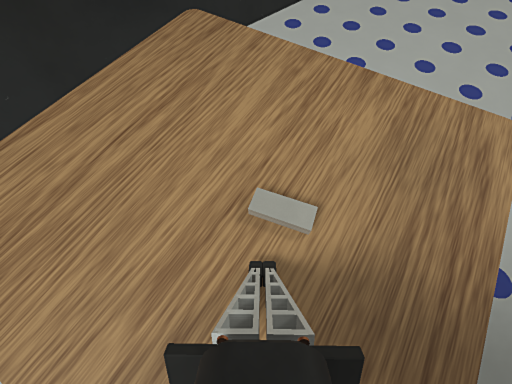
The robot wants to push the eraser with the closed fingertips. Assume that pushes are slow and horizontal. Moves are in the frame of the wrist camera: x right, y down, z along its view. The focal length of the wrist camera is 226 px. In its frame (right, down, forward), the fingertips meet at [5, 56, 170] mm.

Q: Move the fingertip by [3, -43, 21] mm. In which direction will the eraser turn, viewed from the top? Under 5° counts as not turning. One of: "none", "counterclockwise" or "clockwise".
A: clockwise
